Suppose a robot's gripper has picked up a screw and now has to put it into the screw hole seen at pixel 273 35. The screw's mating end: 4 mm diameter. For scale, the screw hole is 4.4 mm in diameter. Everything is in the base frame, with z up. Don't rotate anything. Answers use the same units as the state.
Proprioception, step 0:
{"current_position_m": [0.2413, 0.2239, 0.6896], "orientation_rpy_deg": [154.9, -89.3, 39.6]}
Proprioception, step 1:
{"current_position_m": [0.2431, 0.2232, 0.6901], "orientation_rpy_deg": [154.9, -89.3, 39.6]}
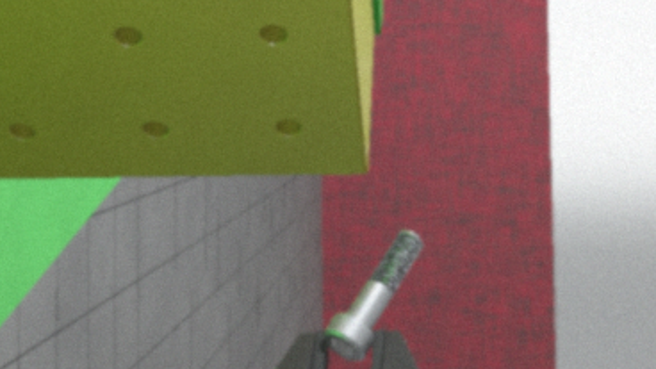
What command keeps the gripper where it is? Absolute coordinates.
[0.2431, 0.2232, 0.6901]

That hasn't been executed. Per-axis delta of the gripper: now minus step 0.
[0.0018, -0.0007, 0.0005]
